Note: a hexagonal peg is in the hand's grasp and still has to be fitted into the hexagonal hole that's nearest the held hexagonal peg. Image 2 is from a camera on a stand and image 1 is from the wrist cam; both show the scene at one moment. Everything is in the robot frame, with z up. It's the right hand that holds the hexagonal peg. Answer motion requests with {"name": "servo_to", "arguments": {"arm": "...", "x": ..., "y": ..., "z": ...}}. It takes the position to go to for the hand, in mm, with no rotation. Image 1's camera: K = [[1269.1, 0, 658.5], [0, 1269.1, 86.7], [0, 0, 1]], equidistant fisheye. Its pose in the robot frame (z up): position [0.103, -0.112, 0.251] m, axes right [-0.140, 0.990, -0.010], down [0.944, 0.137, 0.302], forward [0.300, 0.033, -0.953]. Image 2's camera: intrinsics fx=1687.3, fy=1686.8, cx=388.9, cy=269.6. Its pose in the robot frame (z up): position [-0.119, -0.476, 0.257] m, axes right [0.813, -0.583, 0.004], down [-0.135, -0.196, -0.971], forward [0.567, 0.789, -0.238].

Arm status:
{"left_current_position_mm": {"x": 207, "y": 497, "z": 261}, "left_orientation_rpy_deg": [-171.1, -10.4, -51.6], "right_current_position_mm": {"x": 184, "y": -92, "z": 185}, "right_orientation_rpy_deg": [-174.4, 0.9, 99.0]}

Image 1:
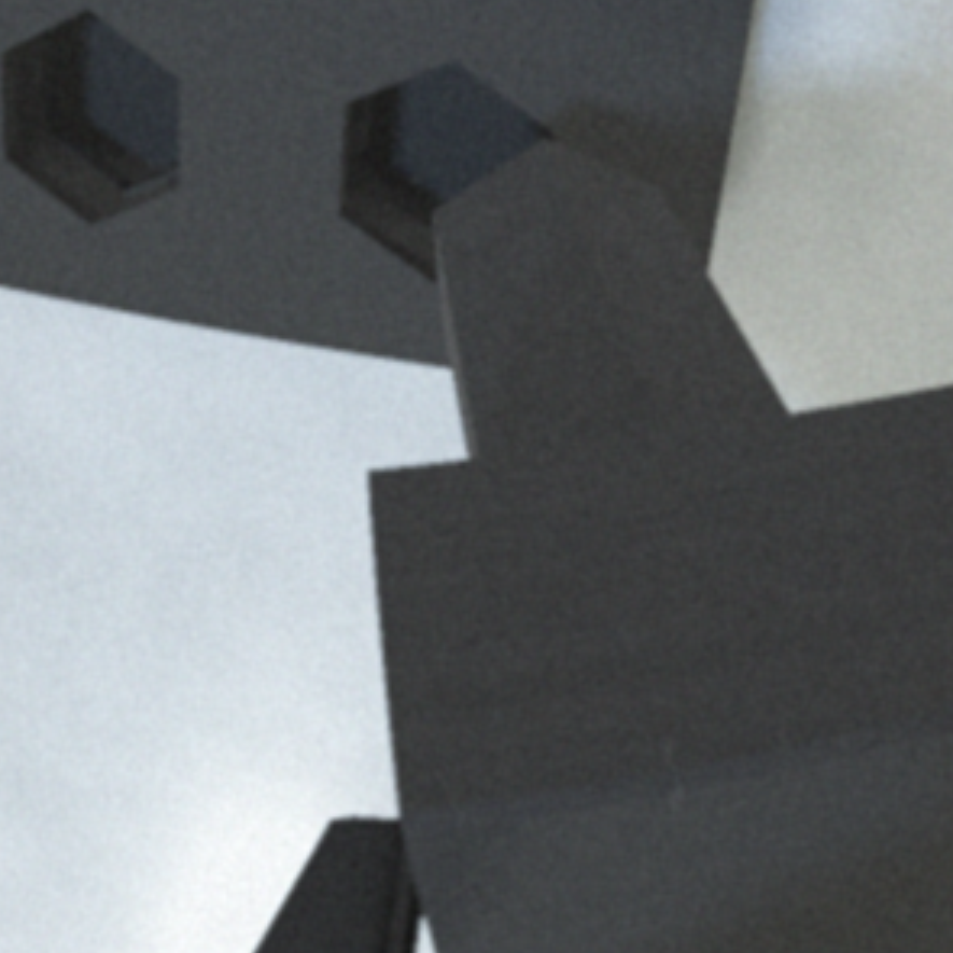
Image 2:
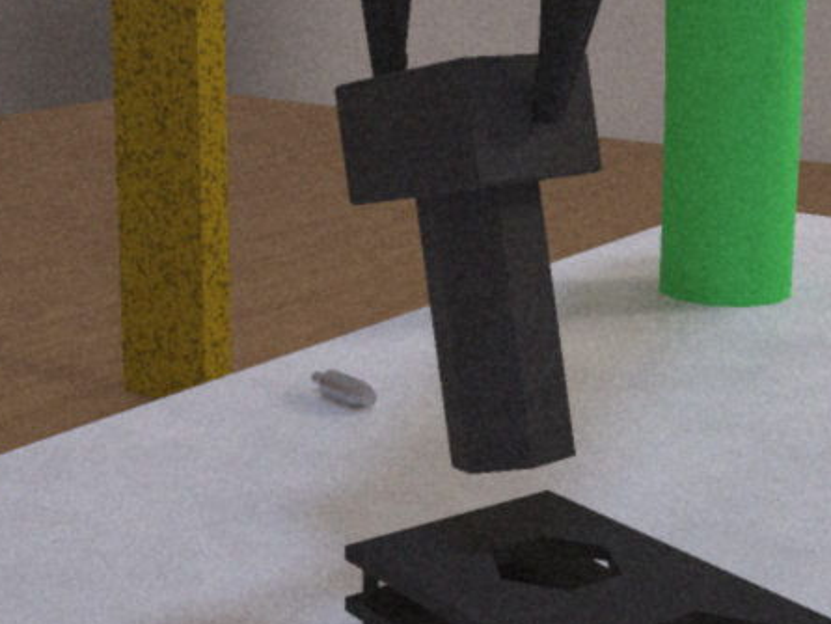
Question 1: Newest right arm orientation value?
[-174.4, 0.9, 99.0]
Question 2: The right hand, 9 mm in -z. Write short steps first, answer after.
Now at {"x": 184, "y": -92, "z": 185}
Move by {"x": 0, "y": 0, "z": -9}
x: 184 + 0 = 184
y: -92 + 0 = -92
z: 185 - 9 = 176
Answer: {"name": "servo_to", "arguments": {"arm": "right", "x": 184, "y": -92, "z": 176}}
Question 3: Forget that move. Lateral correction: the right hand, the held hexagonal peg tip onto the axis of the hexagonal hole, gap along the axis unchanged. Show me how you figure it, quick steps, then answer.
Now at {"x": 184, "y": -92, "z": 185}
Move by {"x": 0, "y": -20, "z": 0}
x: 184 + 0 = 184
y: -92 - 20 = -112
z: 185 + 0 = 185
Answer: {"name": "servo_to", "arguments": {"arm": "right", "x": 184, "y": -112, "z": 185}}
